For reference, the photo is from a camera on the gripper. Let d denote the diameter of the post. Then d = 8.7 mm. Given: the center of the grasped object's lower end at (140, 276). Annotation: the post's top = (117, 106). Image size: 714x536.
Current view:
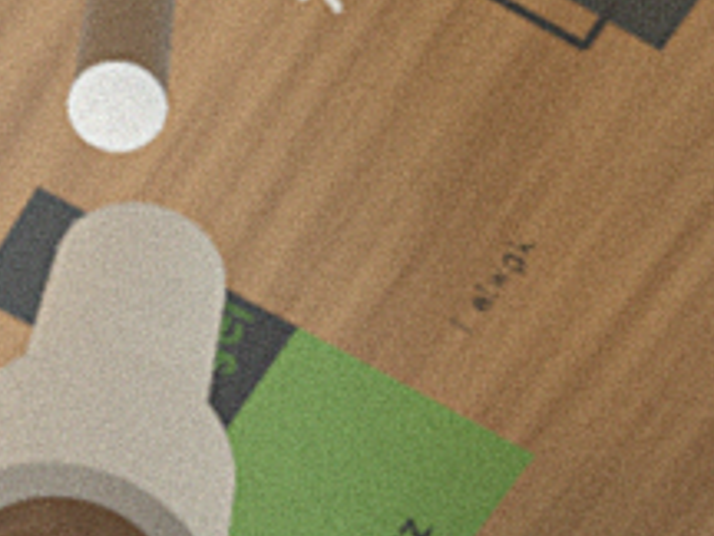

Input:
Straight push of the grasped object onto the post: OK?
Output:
Not yet. Tilt the grasped object's back end 4.8 degrees to the right, pivoting on its leading end. Shift the grasped object 3 mm to the left and 1 mm further from the camera. Then push it straight on.

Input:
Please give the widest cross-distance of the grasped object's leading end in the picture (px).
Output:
172

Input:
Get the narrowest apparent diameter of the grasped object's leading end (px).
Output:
148

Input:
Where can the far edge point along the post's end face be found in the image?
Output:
(112, 150)

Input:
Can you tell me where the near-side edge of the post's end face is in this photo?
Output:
(122, 62)

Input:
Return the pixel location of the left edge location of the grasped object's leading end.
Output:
(55, 262)

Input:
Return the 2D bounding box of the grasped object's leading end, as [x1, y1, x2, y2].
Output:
[55, 200, 225, 351]

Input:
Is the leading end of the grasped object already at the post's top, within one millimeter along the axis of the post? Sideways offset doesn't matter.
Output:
no

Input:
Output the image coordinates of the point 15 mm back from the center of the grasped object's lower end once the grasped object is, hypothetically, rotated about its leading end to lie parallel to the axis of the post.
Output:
(128, 399)

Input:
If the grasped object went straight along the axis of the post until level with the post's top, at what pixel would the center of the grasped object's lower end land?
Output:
(156, 101)
